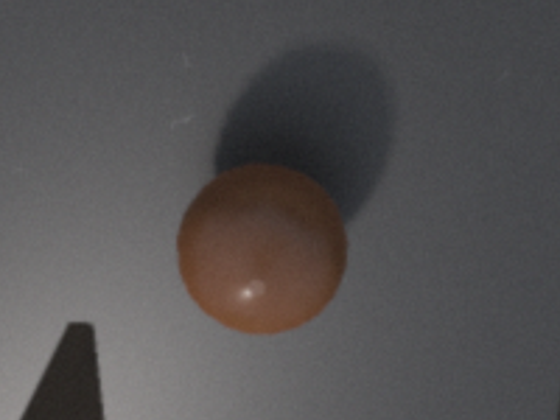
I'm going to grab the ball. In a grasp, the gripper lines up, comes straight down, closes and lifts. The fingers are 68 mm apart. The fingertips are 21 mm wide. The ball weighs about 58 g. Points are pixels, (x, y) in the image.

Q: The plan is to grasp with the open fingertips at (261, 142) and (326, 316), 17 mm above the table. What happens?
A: It's held firmly, and lifts cleanly.
